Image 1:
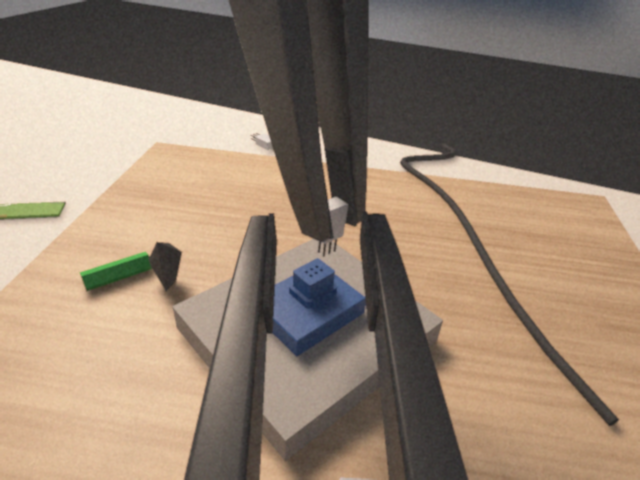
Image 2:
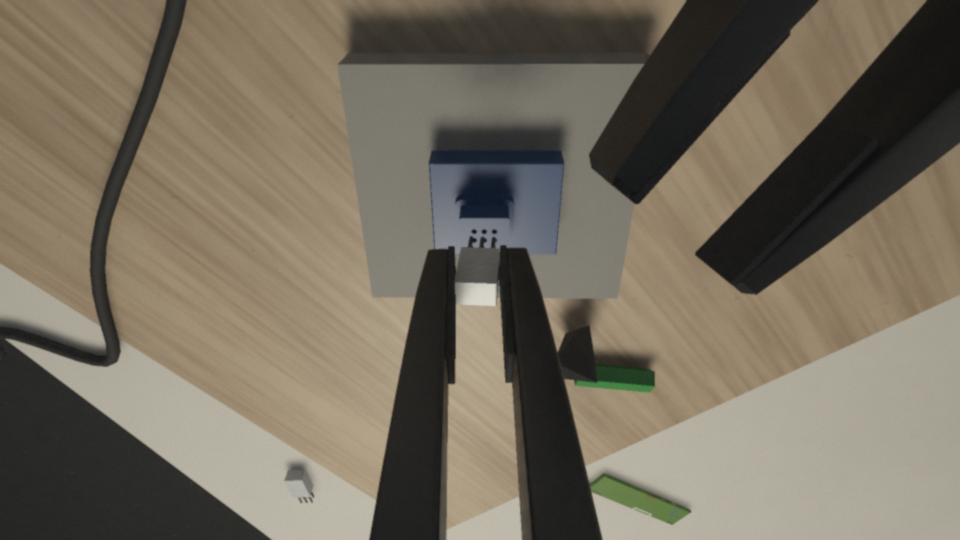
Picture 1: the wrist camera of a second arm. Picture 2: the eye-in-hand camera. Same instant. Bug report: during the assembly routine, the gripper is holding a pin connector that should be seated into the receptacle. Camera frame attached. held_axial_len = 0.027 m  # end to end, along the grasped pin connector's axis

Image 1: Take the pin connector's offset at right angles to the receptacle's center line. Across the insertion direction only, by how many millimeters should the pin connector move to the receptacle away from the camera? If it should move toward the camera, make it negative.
+5.5 mm
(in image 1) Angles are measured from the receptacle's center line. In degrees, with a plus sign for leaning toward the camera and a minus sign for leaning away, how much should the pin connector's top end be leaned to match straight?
+2.1°
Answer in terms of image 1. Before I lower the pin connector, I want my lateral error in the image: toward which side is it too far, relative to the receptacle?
The right.
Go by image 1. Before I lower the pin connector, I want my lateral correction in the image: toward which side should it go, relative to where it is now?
The left.
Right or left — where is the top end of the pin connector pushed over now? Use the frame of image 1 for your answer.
It is pushed over to the right.
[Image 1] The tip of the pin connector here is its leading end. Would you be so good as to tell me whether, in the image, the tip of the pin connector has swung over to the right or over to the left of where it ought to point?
It has swung 2.6° over to the left.
